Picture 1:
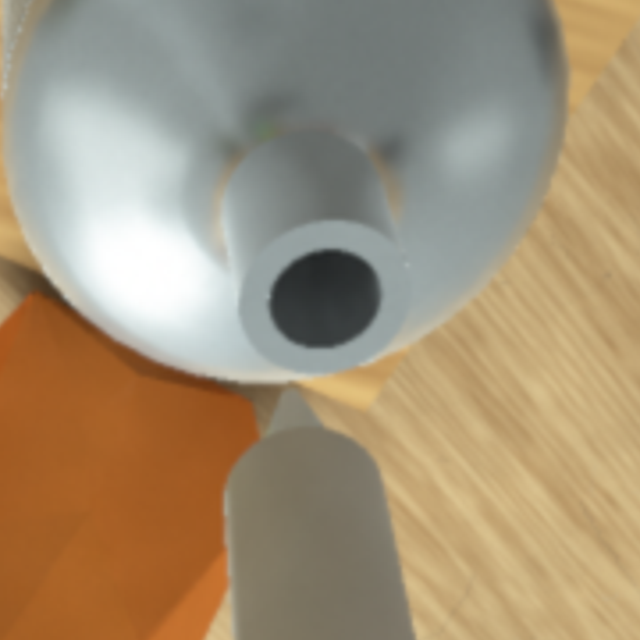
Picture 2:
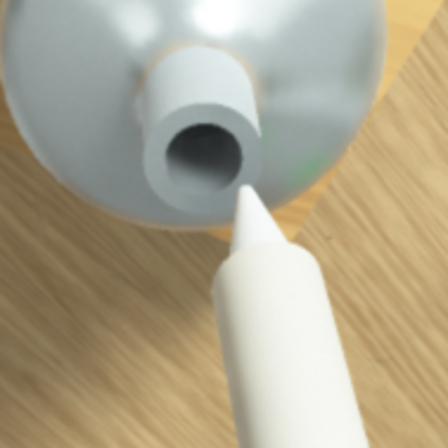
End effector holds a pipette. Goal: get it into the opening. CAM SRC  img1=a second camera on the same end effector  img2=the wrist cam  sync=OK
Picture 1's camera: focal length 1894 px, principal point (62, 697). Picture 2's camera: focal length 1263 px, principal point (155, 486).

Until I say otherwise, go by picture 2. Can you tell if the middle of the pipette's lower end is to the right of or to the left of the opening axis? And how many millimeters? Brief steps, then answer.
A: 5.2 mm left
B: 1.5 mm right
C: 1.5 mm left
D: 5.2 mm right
Tip at (245, 191), opening at (203, 159)
Gap along the axis ≈ 14.4 mm
Pushed straight in, it lands at (237, 144)
Its miss has a component of 36.1 px to the right
Scale that way ≈ 6.94 px/mm
Offset = 36.1 / 6.94 = 5.2 mm
Final answer: D
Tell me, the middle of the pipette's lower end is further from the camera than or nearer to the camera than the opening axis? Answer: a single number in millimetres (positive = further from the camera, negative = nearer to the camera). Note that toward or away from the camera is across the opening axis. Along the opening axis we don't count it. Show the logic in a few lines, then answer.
Picture 2: tip at (245, 191), opening at (203, 159)
Picture 1: tip at (290, 398), opening at (325, 300)
Let g be the gap along the axis, d the offset away from picture 2's camera, and s the offset to the right in picture 2
s ≈ 5.2 mm
In picture 2 it looks 4.8 mm out along the axis: 0.45 g + 0.89 d - 0.03 s = 4.8
In picture 1 it looks 8.1 mm out along the axis: 0.51 g - 0.85 d - 0.13 s = 8.1
Solving: g = 14.4 mm, d = -1.7 mm
Final answer: -1.7
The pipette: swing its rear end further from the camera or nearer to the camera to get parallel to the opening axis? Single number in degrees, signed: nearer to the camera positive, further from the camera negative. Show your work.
If it were straight, the pipette would be seen about 28° from end-on
It's seen about 36° from end-on
Its rear end leans 36 - 28 = 8° further from the camera, so its tip points nearer to the camera
Final answer: 8
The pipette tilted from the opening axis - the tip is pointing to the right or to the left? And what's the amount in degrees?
left, 2 degrees
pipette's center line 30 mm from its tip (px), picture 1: (311, 555)
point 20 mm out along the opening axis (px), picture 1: (352, 408)
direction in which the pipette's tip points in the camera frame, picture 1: [0.04, -0.56, 0.83]
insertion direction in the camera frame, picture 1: [-0.02, -0.66, 0.75]
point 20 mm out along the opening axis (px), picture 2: (210, 228)
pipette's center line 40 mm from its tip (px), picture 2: (291, 396)
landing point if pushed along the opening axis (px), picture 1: (274, 321)
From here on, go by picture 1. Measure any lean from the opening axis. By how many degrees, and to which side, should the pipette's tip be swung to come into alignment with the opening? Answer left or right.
2 degrees, left
